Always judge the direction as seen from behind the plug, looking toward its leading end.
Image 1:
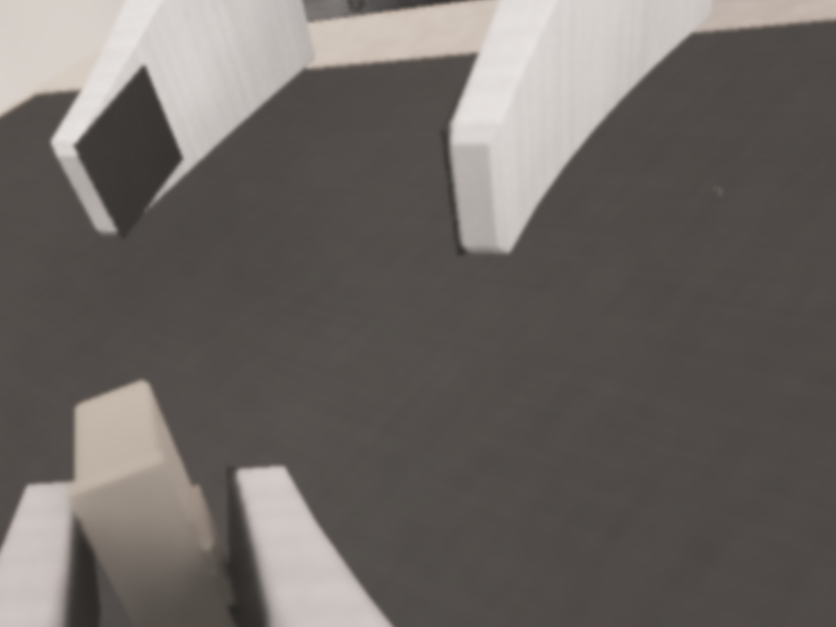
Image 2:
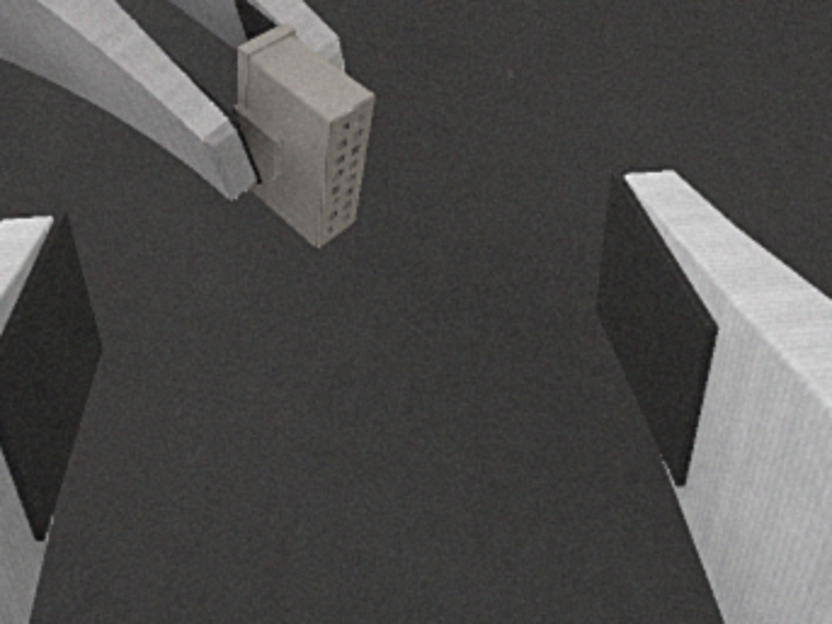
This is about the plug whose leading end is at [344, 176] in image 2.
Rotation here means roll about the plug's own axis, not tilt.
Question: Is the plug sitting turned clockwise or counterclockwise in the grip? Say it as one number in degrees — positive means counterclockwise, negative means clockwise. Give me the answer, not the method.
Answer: 17
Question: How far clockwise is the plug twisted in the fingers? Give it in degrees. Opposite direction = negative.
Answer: -17
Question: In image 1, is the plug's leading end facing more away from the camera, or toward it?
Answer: away
